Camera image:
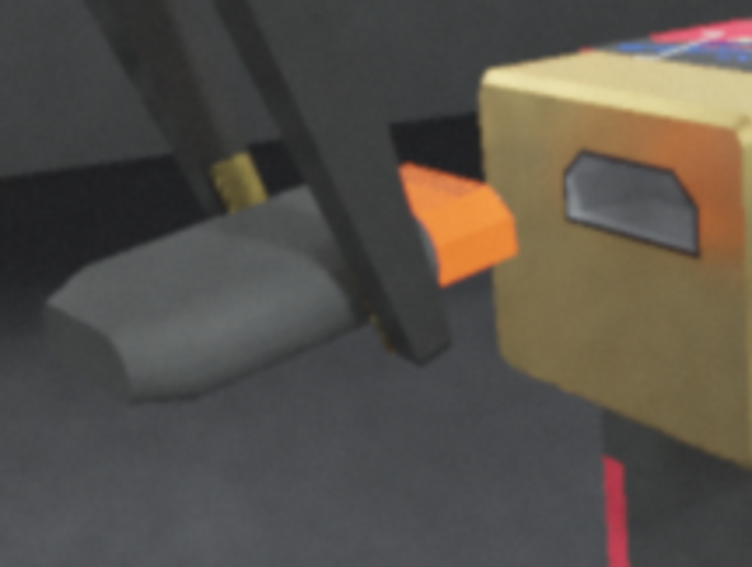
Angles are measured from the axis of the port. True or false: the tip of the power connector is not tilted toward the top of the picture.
False
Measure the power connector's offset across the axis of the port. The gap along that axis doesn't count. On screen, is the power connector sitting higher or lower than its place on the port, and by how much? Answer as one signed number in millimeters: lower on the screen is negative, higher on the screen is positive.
+3.8 mm
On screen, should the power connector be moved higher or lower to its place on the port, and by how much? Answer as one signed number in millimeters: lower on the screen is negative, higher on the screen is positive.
-3.8 mm
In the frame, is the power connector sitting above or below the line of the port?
Above
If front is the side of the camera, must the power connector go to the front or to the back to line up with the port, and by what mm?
To the front, 16.4 mm.
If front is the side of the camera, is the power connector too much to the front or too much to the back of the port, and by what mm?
Too much to the back, 16.4 mm.
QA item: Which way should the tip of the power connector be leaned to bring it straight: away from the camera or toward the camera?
The tip should be leaned 2° toward the camera.
